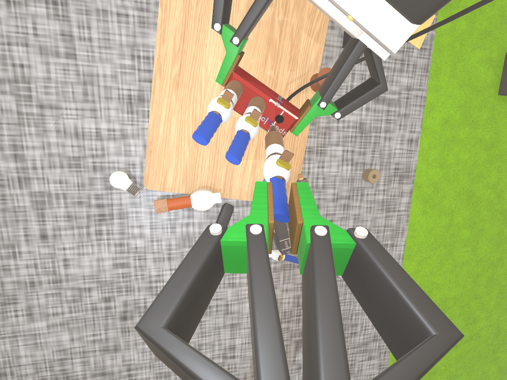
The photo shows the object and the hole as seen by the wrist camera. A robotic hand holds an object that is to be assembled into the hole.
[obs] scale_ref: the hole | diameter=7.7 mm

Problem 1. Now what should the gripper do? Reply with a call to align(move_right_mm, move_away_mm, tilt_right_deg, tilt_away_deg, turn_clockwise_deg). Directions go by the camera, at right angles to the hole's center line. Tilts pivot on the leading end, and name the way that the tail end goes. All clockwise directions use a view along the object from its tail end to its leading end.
align(2.6, 0.3, -10, 4, 0)
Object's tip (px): [273, 129]
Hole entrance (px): [279, 119]
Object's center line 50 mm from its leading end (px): [276, 166]
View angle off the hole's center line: 27°
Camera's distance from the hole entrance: 21.5 cm
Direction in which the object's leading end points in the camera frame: [0.02, -0.65, 0.76]
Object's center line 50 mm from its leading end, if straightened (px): [261, 168]
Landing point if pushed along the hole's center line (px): [276, 117]
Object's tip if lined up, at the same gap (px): [276, 130]
